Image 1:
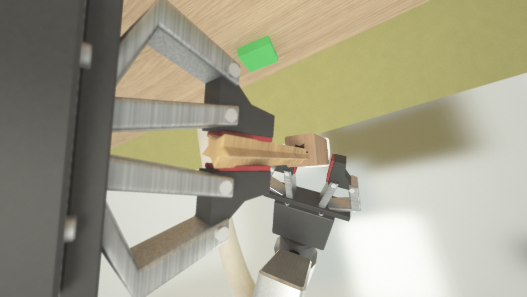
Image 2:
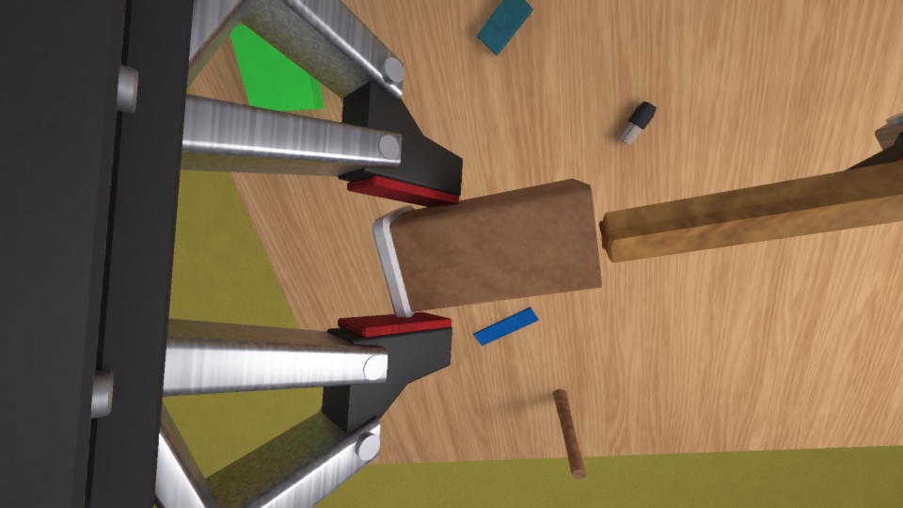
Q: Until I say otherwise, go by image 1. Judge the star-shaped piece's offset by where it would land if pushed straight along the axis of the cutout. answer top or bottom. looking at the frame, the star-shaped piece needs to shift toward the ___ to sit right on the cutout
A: top
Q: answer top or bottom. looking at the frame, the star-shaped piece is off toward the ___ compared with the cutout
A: bottom
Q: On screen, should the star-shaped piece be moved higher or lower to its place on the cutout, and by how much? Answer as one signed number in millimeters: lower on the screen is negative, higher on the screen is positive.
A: +3.5 mm
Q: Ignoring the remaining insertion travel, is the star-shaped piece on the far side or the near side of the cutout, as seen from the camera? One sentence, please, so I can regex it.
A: It is on the near side.
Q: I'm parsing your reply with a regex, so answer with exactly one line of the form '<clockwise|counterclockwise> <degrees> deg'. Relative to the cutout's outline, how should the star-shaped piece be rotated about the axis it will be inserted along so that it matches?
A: counterclockwise 8 deg
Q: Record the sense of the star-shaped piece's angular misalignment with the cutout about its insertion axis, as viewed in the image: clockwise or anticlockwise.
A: clockwise
